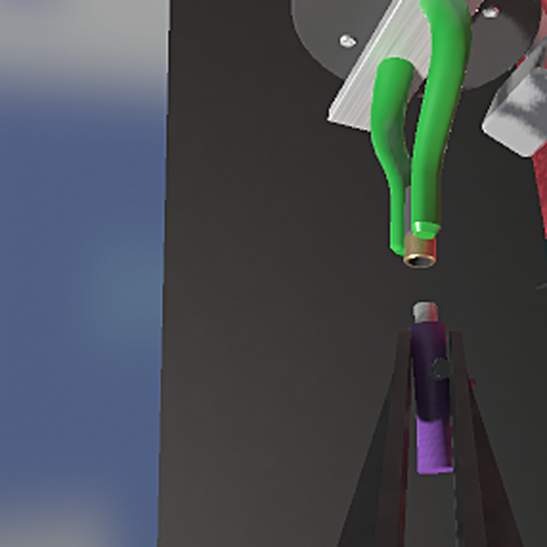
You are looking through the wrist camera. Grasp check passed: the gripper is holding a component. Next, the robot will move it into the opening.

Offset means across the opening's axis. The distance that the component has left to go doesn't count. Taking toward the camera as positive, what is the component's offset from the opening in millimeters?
2.5 mm

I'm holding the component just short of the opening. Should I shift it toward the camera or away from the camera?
I should shift it away from the camera.

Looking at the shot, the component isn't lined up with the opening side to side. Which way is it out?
Right

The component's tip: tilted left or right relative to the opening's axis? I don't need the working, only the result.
left

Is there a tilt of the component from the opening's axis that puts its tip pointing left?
yes
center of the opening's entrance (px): [419, 262]
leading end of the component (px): [425, 305]
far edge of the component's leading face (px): [425, 309]
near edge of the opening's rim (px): [419, 257]
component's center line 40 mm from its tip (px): [437, 458]
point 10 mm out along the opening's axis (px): [419, 295]
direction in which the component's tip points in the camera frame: [-0.08, -0.90, 0.44]
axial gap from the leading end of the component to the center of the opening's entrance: 13.9 mm
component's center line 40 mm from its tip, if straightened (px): [424, 459]
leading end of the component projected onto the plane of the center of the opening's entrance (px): [425, 258]
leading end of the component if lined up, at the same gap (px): [419, 308]
